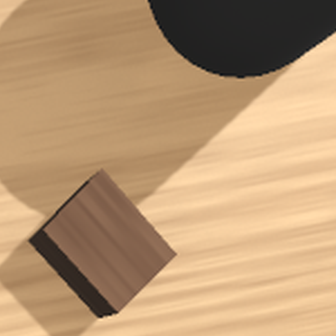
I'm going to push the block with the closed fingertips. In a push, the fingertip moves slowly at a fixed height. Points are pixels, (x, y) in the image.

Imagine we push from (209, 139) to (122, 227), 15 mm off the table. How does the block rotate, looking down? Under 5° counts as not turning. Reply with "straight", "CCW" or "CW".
straight
